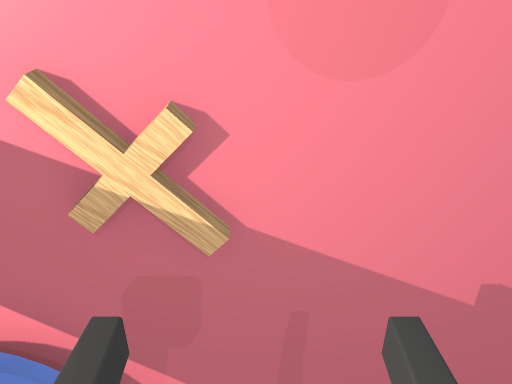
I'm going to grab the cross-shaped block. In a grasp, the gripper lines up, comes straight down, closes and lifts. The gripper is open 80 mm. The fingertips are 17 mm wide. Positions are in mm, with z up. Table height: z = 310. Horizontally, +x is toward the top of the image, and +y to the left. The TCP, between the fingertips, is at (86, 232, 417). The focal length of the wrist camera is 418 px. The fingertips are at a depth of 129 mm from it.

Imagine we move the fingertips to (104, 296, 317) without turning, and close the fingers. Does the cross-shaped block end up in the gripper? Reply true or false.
true

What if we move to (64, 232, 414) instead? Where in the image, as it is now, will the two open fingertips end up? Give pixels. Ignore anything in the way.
(138, 376) and (373, 376)

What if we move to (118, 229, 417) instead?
(118, 253) and (410, 253)

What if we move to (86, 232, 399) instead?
(140, 297) and (370, 296)

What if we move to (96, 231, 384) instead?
(149, 250) and (367, 249)
